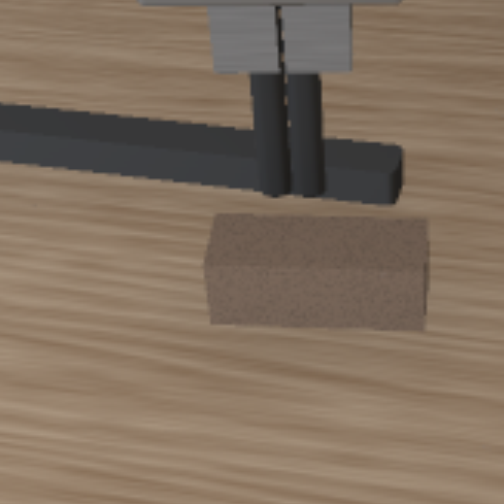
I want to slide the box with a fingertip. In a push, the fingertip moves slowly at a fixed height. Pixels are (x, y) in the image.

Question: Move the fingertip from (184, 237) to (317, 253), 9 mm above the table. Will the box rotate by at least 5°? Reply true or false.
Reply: false
